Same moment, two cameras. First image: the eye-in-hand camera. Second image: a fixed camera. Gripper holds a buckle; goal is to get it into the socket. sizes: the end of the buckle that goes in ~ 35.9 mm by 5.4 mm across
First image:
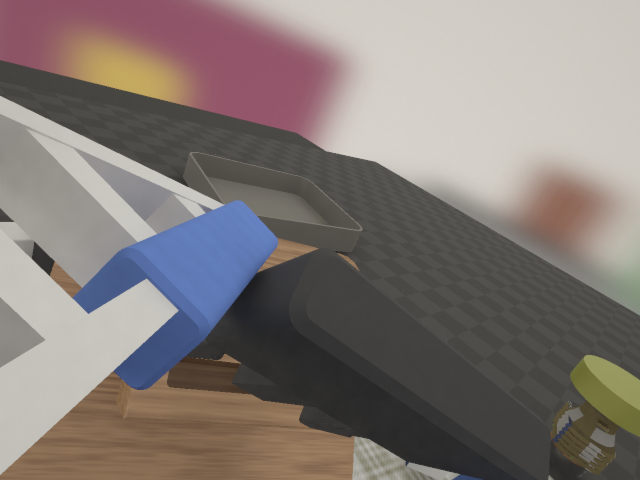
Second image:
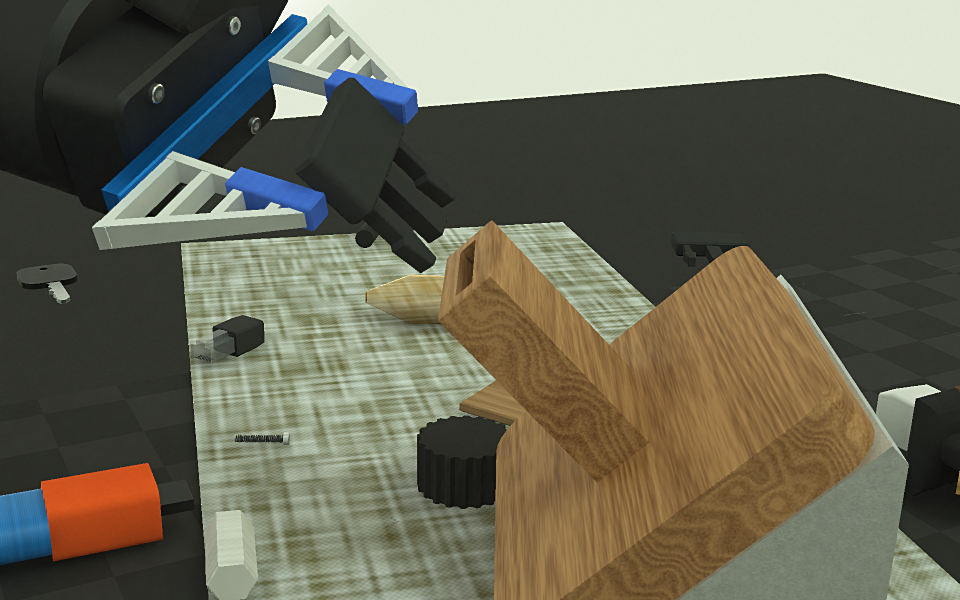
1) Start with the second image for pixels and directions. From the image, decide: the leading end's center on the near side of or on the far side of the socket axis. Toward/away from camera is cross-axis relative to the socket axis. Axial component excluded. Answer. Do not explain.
Far side

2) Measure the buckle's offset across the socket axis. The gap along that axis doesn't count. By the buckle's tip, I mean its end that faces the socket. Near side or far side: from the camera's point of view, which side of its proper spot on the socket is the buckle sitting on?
Far side

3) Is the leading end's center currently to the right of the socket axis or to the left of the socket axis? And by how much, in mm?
Right, 1.2 mm

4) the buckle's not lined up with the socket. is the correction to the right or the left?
to the left

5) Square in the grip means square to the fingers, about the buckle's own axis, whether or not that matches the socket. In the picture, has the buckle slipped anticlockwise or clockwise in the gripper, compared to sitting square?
anticlockwise

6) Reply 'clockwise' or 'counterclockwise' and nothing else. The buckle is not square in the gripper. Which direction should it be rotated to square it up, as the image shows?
clockwise

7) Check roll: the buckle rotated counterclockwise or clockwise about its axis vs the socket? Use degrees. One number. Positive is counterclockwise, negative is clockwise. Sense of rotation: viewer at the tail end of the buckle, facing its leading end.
-20

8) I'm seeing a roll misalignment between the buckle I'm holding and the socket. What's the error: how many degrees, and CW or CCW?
20° CW

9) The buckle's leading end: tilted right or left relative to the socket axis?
Right

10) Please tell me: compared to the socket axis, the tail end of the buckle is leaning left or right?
Left

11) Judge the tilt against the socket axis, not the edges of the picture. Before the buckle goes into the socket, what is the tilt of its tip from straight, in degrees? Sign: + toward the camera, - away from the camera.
-9°

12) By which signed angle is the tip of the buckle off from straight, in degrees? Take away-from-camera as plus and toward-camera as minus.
+9°

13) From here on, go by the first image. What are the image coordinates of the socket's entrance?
(258, 380)

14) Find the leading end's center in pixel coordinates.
(252, 377)

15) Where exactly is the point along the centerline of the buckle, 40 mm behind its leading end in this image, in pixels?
(426, 383)

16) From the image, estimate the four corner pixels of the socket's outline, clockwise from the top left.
(172, 355), (335, 374), (333, 401), (165, 387)

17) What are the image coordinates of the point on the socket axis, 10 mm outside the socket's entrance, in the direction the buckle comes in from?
(275, 380)

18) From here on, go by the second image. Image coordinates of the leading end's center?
(439, 231)

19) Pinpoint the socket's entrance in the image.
(466, 266)

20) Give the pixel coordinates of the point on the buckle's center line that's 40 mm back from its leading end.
(332, 130)

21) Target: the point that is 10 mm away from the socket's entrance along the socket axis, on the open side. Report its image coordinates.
(440, 240)

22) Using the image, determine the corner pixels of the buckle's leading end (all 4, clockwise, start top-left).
(443, 201), (457, 192), (434, 265), (419, 274)

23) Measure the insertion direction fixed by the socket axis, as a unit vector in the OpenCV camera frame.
[0.67, 0.70, 0.24]

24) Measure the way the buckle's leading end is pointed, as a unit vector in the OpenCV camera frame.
[0.67, 0.63, 0.40]

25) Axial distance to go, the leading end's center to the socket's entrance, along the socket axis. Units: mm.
11.0 mm

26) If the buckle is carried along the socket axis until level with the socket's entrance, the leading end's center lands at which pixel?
(466, 260)

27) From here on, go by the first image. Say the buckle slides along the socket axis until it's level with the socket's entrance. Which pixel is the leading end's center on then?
(236, 377)

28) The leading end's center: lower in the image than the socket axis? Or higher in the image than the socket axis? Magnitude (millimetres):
Higher, 0.5 mm
